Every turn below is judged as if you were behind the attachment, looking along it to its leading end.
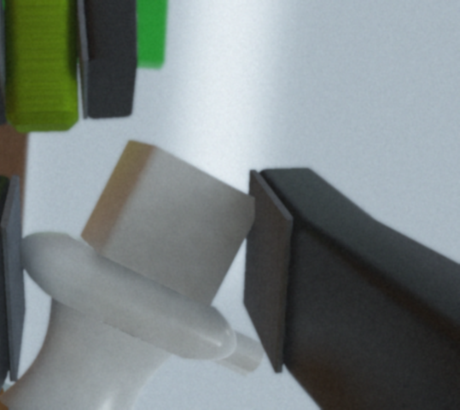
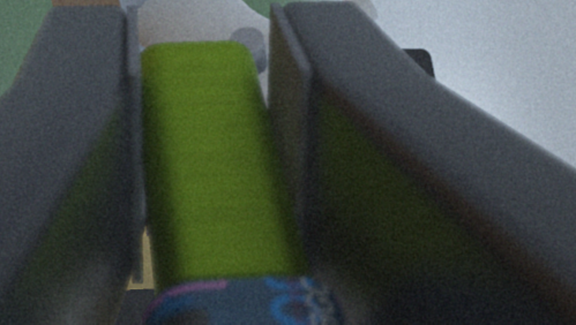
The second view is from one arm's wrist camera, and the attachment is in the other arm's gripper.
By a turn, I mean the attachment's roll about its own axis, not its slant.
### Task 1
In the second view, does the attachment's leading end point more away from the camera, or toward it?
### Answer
toward

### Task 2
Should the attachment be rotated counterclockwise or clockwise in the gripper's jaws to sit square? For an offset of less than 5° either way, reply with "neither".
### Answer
counterclockwise
